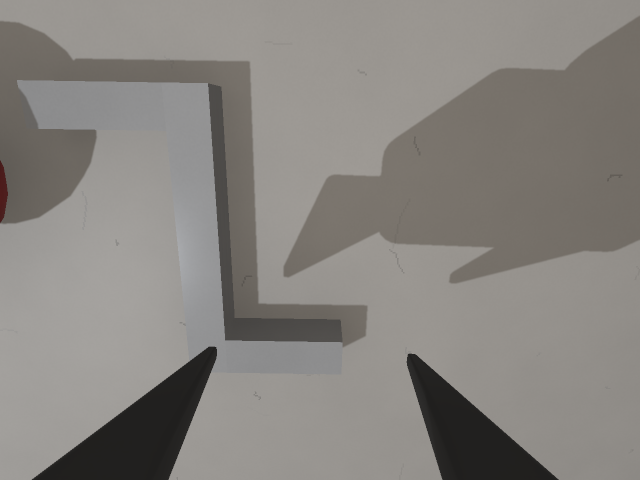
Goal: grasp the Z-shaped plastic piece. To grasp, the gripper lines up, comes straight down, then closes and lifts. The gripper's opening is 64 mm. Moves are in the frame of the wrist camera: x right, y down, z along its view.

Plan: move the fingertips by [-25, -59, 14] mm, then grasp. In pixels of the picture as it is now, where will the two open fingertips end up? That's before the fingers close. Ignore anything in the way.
[159, 182] and [331, 189]

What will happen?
It's held firmly, and lifts cleanly.
